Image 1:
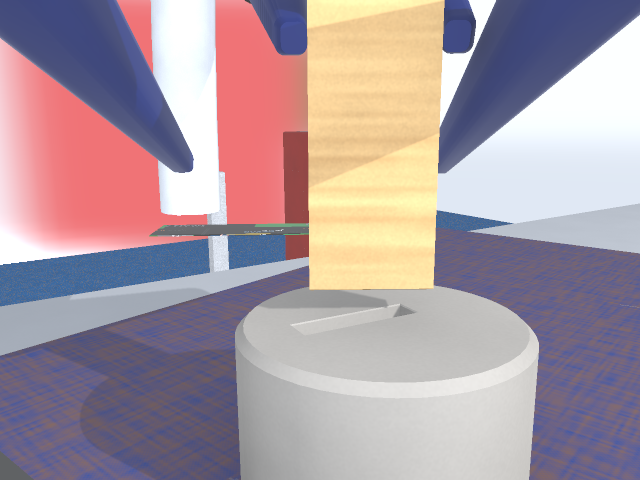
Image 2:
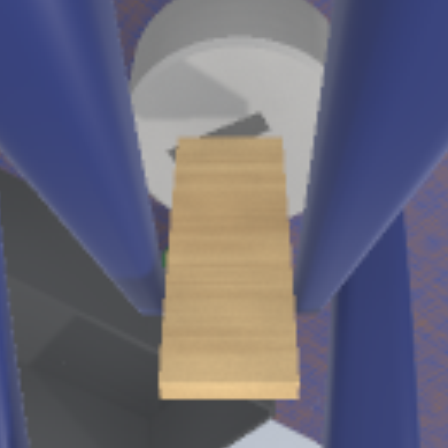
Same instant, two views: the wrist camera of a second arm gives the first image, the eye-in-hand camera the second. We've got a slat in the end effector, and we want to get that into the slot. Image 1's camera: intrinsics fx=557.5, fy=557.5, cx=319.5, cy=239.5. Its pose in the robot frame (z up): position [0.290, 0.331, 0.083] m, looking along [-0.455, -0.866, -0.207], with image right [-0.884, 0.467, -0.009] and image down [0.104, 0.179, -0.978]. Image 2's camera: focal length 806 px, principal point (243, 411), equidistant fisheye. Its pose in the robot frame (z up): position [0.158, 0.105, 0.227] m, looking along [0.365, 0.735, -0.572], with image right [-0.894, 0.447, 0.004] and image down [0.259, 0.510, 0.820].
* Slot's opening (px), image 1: (356, 318)
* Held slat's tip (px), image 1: (370, 286)
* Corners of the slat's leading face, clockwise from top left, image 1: (309, 283), (428, 282), (433, 289), (309, 290)
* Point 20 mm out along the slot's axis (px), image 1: (356, 234)
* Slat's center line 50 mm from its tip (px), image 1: (373, 66)
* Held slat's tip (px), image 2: (230, 145)
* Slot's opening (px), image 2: (217, 140)
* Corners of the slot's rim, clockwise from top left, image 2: (166, 151), (259, 112), (270, 130), (178, 168)
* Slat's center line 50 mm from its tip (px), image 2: (229, 273)
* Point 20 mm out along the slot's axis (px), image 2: (216, 184)
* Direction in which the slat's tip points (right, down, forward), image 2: [-0.01, -0.82, 0.57]
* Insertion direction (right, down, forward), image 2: [0.00, -0.82, 0.57]
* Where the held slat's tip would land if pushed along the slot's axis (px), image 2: (230, 131)
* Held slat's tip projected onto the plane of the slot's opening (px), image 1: (369, 313)
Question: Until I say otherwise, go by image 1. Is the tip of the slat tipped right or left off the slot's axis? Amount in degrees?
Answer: 0 degrees
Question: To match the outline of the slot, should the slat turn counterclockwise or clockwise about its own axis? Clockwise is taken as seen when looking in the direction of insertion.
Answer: Counterclockwise
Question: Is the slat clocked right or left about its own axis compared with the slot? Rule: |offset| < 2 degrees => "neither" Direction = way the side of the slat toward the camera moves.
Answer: Left
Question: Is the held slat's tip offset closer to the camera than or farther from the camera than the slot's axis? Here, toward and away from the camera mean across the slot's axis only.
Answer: Farther
